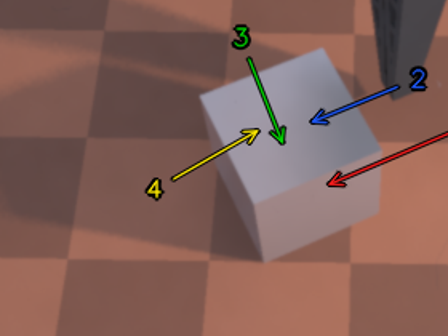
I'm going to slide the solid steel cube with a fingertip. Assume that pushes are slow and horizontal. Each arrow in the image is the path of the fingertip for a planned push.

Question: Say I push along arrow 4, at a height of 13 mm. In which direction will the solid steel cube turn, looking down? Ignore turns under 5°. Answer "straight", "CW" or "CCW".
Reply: CW
